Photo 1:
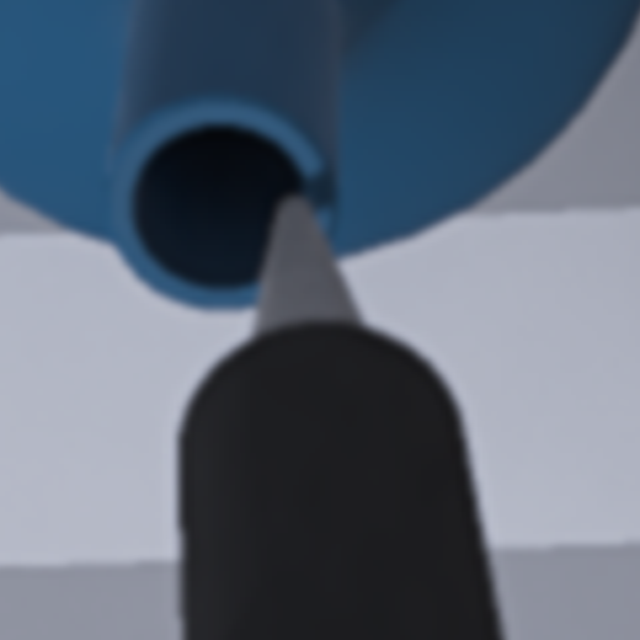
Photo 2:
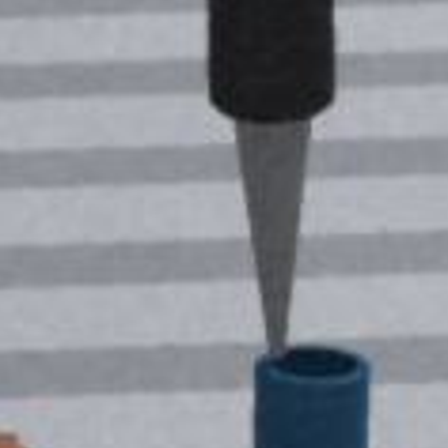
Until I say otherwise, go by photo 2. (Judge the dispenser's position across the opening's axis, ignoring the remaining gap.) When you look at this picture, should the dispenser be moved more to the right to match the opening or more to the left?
right
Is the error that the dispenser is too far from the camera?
No
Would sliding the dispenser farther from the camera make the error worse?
No
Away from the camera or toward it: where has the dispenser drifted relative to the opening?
Toward it
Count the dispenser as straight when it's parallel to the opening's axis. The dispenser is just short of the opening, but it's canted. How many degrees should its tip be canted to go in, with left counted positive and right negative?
+3°
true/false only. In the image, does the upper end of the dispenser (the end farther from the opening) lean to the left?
true
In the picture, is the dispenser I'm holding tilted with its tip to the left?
No
